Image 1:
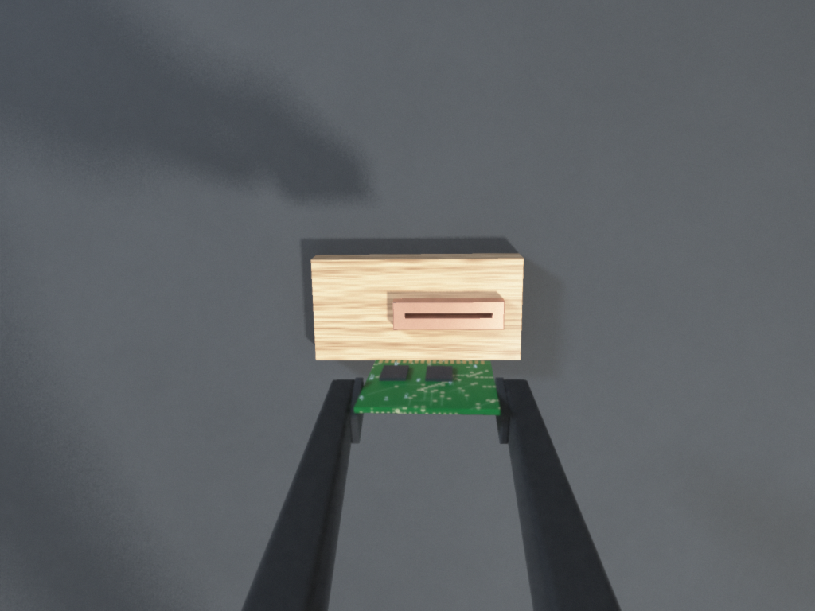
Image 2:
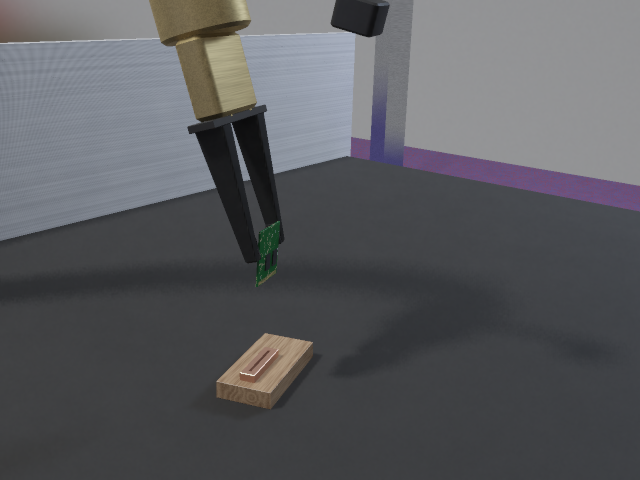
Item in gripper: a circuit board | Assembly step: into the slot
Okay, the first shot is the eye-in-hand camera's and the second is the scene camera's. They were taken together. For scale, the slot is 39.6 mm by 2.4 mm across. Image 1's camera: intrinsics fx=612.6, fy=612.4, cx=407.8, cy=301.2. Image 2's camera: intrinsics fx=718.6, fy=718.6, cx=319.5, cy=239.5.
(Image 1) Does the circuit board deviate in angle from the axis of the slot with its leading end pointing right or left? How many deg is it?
right, 3°
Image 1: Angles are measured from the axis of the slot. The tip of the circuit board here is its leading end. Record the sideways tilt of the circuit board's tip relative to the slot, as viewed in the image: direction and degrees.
Right, 3°
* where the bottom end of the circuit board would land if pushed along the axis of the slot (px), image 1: x=431, y=310
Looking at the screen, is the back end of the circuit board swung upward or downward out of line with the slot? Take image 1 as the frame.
upward
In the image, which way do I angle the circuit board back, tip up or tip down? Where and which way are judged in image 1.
Tip up
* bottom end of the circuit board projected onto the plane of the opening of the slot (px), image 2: x=266, y=357
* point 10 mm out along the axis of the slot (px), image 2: x=259, y=349
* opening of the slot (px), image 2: x=259, y=360
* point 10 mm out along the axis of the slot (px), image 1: x=449, y=321
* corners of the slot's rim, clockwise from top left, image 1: x=404, y=313, x=492, y=313, x=492, y=318, x=404, y=318
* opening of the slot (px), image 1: x=448, y=315
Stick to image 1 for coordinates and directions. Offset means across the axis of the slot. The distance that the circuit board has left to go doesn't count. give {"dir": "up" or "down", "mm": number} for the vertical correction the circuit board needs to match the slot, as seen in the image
{"dir": "down", "mm": 2.3}
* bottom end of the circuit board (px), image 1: x=432, y=362
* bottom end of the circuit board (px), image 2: x=266, y=279
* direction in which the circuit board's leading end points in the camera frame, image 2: [-0.08, 0.95, 0.29]
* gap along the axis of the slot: 71.2 mm
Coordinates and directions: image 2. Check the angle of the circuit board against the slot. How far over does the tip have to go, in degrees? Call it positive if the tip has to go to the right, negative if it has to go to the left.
+3°
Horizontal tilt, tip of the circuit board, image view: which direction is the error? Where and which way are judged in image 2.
Left
